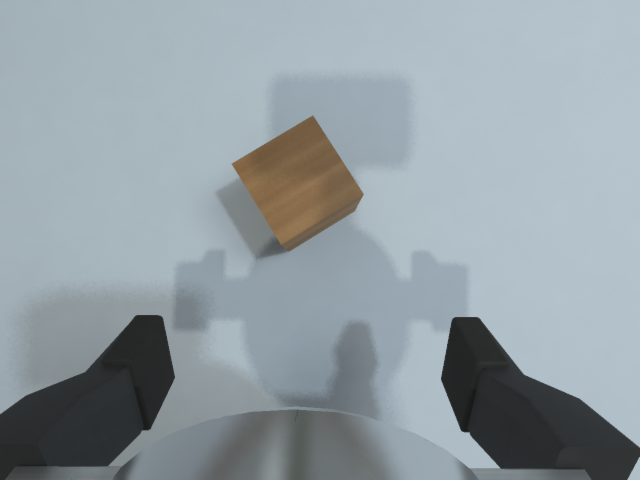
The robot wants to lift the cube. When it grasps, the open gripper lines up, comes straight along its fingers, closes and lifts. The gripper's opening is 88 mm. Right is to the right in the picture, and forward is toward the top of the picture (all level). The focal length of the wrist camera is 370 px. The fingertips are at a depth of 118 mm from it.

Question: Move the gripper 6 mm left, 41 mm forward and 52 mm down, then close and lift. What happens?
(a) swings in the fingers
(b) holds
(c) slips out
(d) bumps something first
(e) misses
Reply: c
